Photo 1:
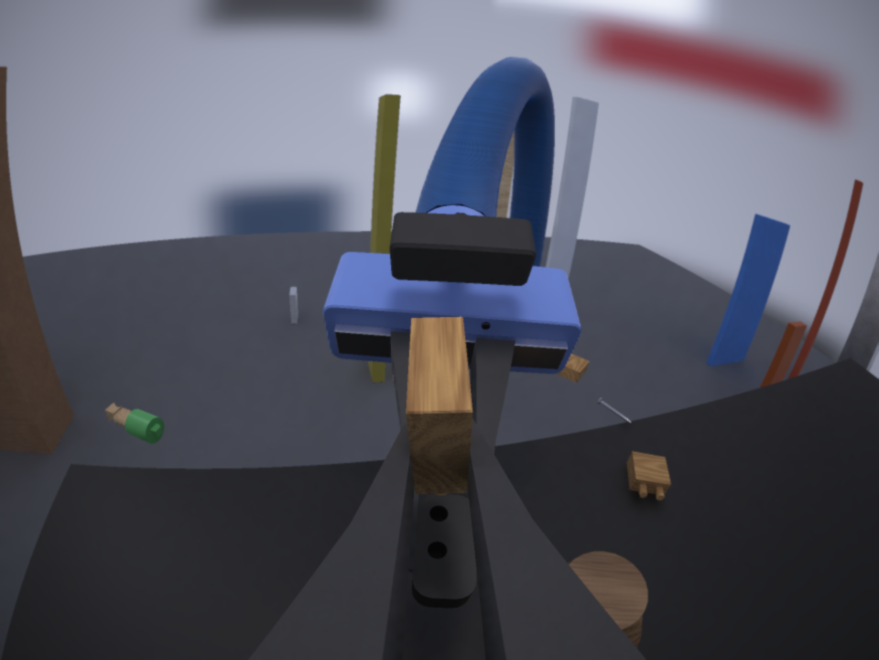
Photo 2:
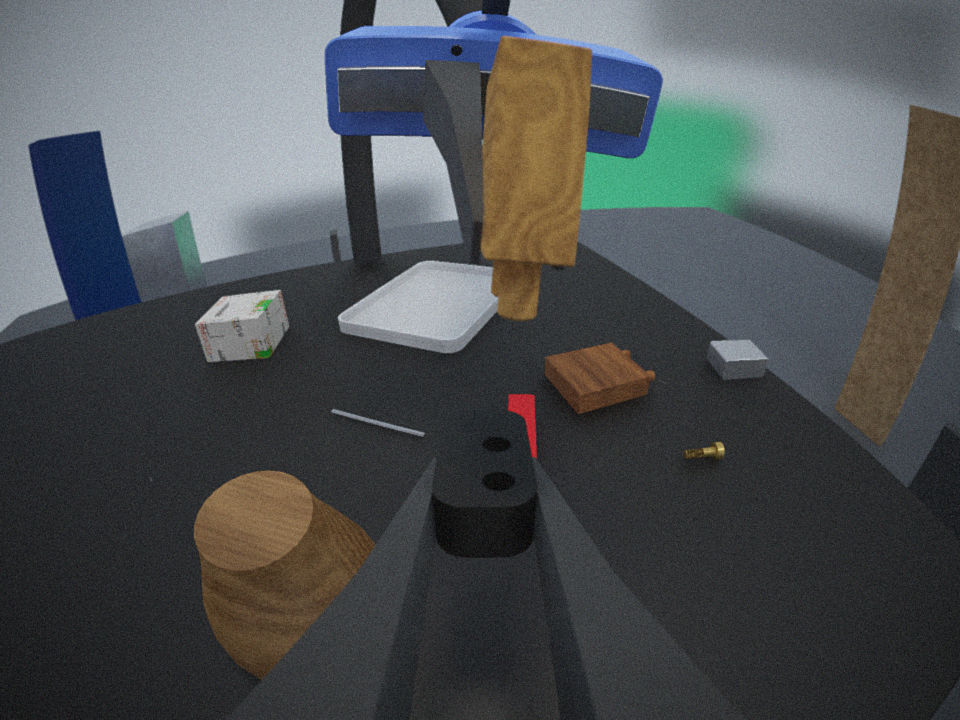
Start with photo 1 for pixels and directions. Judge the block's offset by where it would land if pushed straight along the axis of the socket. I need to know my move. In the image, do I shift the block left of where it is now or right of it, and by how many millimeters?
Right of it, 3.1 mm
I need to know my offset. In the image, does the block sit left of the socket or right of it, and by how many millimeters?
Left of it, 3.1 mm
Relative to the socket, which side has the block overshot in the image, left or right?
Left
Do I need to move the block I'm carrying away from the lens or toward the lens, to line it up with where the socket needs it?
I need to move it toward the lens.
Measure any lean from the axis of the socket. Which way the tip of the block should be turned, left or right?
It should be turned to the left.
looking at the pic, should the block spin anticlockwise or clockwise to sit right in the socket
clockwise
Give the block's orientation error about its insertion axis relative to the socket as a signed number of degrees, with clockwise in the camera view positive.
-3°
